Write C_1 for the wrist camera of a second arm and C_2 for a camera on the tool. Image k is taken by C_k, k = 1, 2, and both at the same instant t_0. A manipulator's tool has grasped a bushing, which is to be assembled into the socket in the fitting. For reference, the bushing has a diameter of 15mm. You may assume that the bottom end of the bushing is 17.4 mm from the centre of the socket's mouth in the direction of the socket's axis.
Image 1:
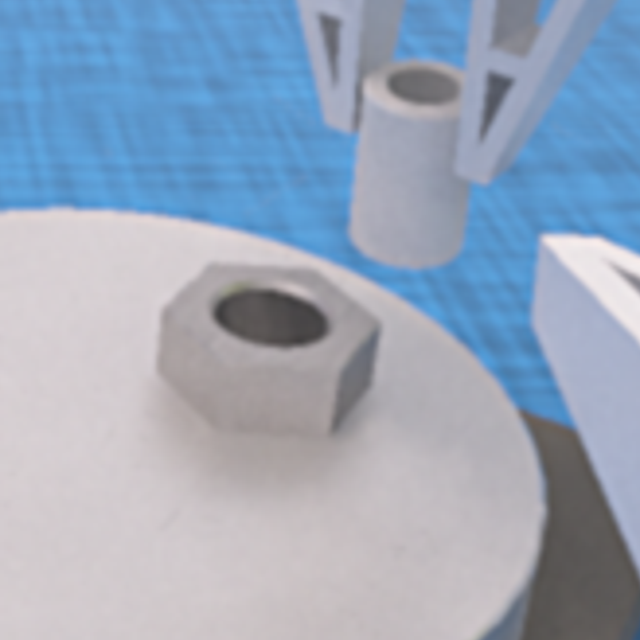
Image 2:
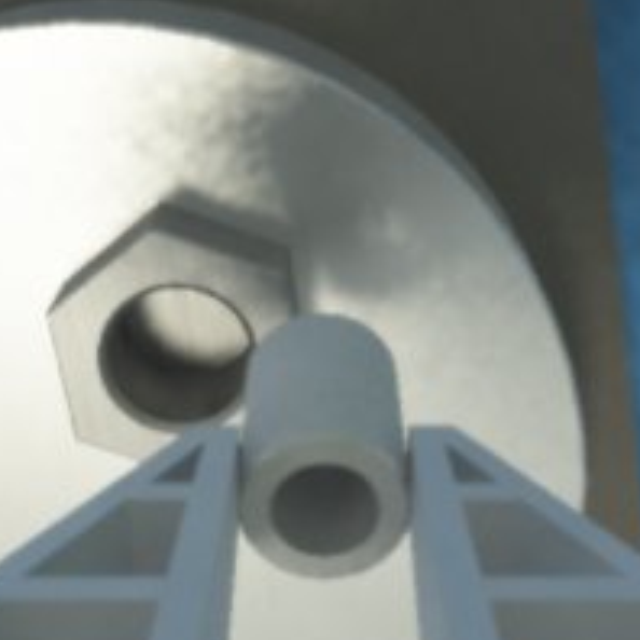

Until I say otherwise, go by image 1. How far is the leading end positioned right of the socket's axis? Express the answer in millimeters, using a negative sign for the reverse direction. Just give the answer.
16

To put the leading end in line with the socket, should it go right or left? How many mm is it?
16 mm left

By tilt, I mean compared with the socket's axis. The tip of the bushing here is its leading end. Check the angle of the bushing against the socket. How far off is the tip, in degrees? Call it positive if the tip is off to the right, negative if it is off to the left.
+2°

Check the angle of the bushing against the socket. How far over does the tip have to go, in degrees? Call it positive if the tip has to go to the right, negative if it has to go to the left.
-2°

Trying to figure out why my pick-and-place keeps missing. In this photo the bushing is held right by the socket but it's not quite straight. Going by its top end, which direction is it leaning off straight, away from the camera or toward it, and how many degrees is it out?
Toward the camera, 6°

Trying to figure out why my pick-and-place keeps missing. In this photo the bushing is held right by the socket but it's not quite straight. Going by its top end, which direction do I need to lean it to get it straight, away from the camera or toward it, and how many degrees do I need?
Away from the camera, 6°

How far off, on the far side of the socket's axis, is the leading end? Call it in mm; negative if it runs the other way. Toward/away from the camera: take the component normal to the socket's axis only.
-3

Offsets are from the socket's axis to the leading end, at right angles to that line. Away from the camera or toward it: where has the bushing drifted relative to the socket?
Toward it
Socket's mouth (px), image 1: (272, 312)
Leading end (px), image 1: (406, 235)
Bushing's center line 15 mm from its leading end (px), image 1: (417, 140)
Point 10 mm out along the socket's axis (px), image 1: (280, 251)
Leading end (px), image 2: (321, 380)
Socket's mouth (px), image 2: (178, 360)
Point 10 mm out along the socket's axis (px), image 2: (169, 394)
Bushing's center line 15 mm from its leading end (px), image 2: (323, 460)
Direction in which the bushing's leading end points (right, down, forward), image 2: [-0.01, -0.44, 0.90]
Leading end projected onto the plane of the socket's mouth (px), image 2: (322, 321)
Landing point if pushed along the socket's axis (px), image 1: (387, 345)

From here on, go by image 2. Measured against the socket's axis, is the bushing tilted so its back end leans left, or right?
Right

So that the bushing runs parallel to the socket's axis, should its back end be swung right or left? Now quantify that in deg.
2° left
